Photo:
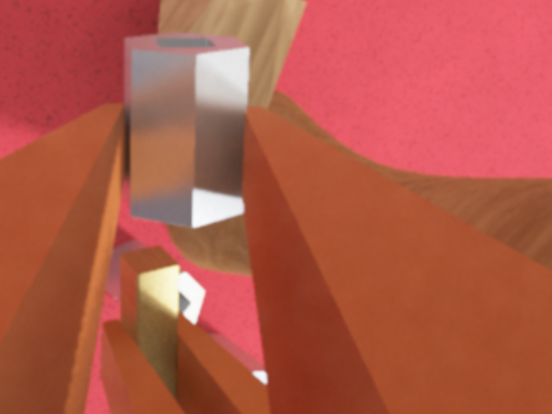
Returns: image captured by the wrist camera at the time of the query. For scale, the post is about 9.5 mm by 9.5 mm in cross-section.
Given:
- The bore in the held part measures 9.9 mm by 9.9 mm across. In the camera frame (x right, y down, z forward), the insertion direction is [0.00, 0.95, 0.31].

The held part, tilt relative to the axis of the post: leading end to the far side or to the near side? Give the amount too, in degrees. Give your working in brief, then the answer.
Leading end at [182, 204]
30 mm back along its center line: [184, 44]
If it were straight, that would be at [185, 47]
The difference has a component of 3.7 px to the far side
At about 1.47 px/mm, that's 3.7 / 1.47 = 2.5 mm
Its tail end leans asin(2.5 / 30) = 5° that way, so its leading end points to the near side
Answer: 5° to the near side

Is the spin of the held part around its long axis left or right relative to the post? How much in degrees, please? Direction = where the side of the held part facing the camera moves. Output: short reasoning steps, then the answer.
Across its leading end, its midline runs from [127, 206] to [235, 202]
Matched to the post, that would run from [131, 212] to [229, 196]
So it's rolled about 18° left
Answer: 18° left

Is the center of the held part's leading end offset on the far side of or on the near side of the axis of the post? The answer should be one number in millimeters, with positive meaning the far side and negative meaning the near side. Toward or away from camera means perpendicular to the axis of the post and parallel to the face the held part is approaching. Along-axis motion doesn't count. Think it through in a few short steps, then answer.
Leading end at [182, 204], post at [149, 259]
Gap along the axis ≈ 18.2 mm
Pushed straight on, it lands at [180, 290]
Its miss has a component of 30.2 px to the near side
Scale that way ≈ 2.6 px/mm
Offset = 30.2 / 2.6 = 11.6 mm
Answer: -11.6
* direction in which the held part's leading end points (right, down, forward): [-0.01, 0.97, 0.23]
